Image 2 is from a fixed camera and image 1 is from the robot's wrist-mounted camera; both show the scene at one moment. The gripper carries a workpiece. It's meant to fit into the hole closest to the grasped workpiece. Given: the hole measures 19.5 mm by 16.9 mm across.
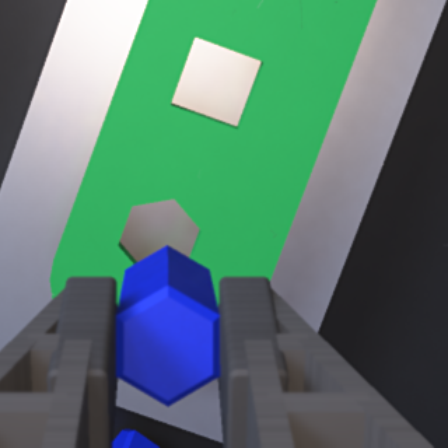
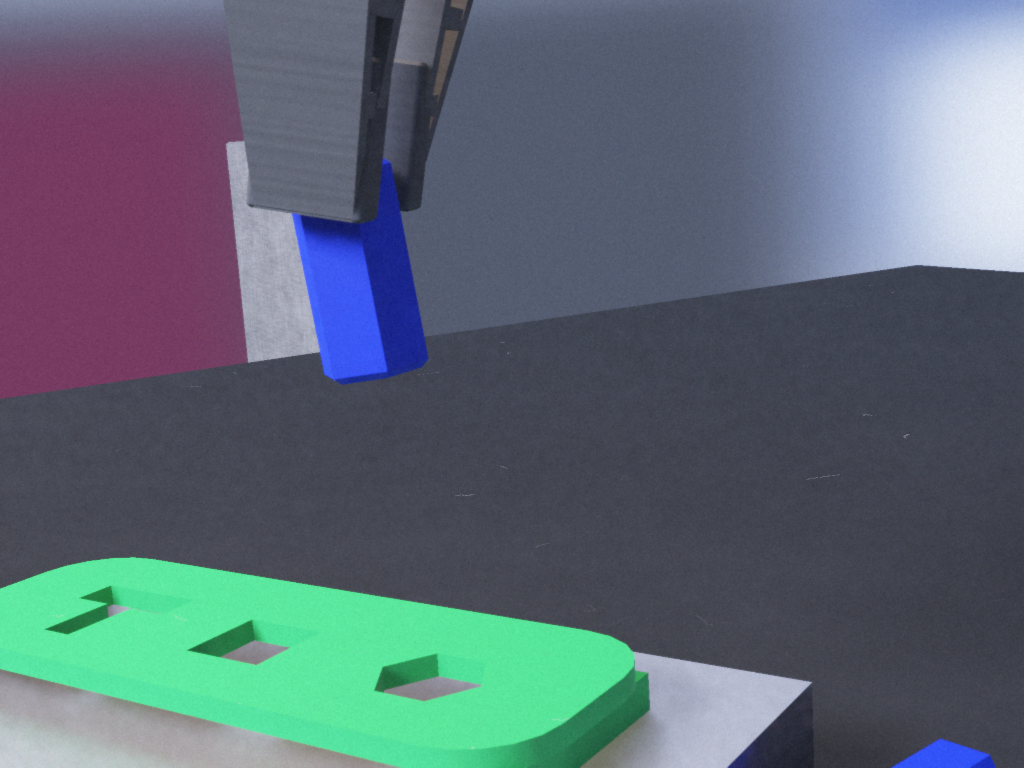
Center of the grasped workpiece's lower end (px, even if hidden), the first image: [167, 292]
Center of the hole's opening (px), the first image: [159, 238]
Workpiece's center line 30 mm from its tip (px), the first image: [168, 343]
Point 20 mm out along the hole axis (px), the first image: [158, 267]
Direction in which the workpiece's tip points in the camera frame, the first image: [0.00, 0.04, 1.00]
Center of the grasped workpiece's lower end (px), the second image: [377, 373]
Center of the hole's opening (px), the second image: [430, 676]
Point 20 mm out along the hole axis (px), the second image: [421, 556]
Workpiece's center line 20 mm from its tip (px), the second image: [352, 246]
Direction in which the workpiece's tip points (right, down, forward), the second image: [0.18, 0.97, 0.16]
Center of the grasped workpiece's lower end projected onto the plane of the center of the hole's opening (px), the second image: [402, 671]
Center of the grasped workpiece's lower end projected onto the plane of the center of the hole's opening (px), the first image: [167, 215]

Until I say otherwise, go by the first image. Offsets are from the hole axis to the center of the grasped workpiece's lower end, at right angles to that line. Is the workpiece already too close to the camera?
Yes

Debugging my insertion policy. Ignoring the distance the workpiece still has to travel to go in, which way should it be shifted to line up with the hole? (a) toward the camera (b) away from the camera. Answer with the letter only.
b

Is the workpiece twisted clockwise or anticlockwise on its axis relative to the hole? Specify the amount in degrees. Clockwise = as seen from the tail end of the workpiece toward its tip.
Anticlockwise, 20°

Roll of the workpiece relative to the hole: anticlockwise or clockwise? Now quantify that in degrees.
Anticlockwise, 20°

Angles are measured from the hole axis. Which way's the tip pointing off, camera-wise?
Away from the camera.

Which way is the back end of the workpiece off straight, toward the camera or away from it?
Toward the camera, by 7°.

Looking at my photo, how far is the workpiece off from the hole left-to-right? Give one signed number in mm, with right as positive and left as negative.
+2 mm

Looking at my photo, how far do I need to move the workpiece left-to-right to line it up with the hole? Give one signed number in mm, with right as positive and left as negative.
-2 mm

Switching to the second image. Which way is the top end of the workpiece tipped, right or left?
It's tipped left.
